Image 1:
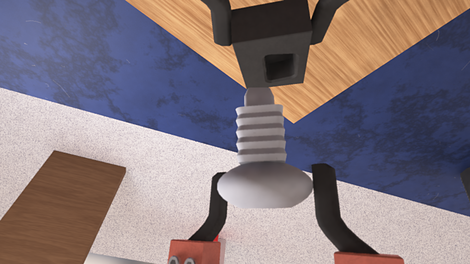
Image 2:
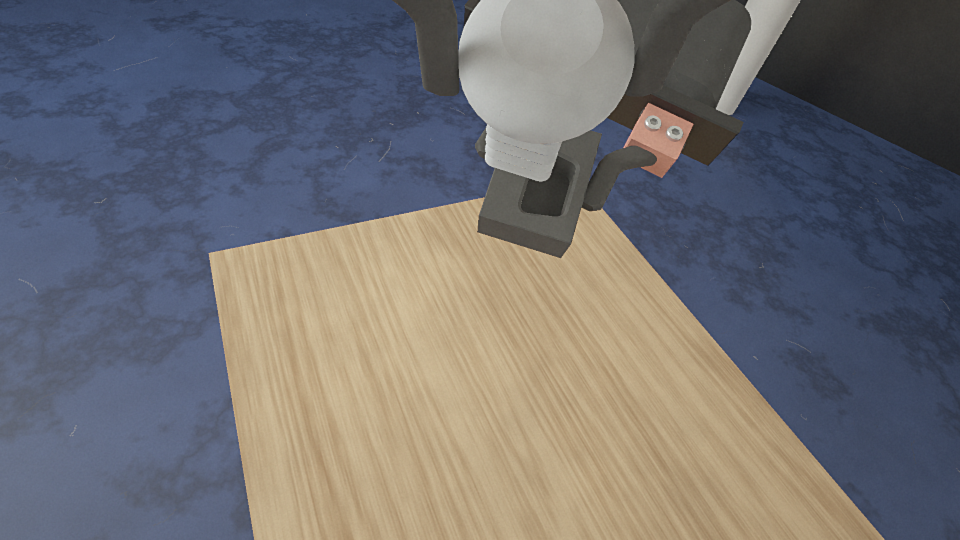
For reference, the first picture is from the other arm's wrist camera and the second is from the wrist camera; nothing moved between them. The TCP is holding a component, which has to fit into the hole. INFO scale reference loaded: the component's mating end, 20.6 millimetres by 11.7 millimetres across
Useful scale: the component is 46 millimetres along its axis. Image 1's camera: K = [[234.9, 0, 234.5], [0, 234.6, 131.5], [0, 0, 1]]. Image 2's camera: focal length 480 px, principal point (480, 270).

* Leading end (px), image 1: (260, 95)
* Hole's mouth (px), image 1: (280, 68)
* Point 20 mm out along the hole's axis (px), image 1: (285, 110)
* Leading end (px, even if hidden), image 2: (526, 147)
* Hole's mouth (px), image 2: (550, 183)
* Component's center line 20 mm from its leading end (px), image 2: (535, 106)
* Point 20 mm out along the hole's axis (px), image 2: (563, 151)
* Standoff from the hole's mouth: 12.8 mm
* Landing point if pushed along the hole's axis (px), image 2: (521, 168)
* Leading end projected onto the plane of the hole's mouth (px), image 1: (258, 69)
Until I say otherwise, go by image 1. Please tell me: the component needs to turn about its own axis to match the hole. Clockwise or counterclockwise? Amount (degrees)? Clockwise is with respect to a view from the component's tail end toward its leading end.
1 degree counterclockwise
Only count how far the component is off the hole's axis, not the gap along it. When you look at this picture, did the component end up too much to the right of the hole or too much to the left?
left
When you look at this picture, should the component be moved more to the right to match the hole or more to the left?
right
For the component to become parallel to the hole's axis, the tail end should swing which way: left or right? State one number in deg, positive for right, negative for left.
1
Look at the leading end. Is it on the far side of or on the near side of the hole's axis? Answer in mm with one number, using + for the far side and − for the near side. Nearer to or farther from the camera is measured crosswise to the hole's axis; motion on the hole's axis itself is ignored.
-2.1
